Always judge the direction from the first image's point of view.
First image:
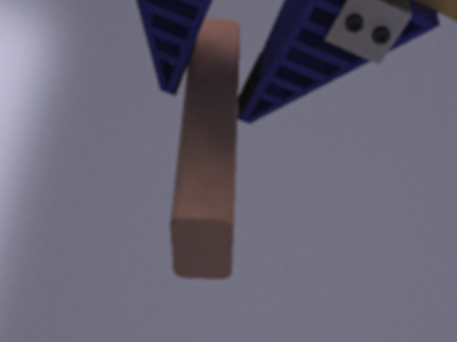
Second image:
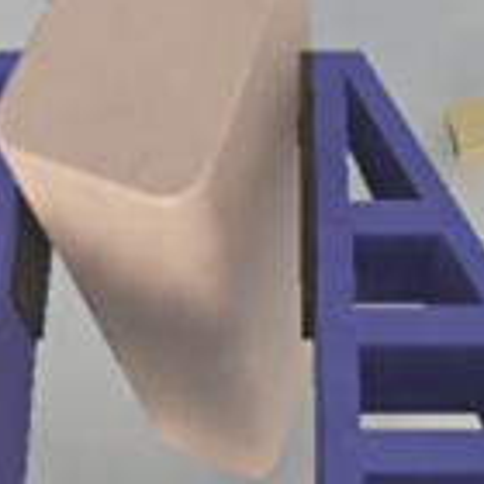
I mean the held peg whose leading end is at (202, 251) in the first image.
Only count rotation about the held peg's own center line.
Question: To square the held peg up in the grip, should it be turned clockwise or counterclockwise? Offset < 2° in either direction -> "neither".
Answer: clockwise
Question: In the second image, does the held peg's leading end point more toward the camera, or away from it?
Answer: away
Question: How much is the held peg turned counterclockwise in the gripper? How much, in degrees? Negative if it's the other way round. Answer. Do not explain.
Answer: 19
